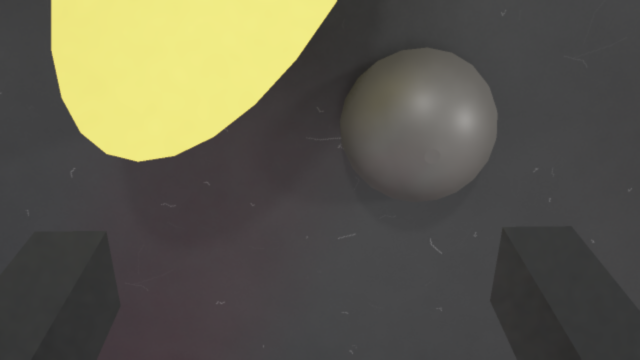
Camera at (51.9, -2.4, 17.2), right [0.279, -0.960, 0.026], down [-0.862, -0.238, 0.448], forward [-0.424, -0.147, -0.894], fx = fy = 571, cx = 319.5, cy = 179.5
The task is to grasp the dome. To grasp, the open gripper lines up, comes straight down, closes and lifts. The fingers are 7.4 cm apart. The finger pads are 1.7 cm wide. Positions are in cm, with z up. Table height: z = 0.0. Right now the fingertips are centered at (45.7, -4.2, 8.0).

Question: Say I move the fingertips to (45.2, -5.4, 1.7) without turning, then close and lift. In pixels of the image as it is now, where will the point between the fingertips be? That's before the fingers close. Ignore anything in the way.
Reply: (340, 166)

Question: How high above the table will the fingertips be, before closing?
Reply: 1.7 cm

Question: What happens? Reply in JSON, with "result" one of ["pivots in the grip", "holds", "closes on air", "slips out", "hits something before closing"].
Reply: {"result": "hits something before closing"}

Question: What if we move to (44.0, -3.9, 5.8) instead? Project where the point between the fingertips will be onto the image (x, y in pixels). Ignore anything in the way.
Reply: (275, 267)

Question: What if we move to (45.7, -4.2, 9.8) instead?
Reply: (307, 329)

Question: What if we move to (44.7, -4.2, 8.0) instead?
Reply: (292, 307)

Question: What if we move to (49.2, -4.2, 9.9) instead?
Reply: (375, 143)

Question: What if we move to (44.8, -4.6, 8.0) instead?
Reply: (315, 307)

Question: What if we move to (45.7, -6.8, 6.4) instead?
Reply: (416, 250)

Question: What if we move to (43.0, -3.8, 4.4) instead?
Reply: (264, 264)
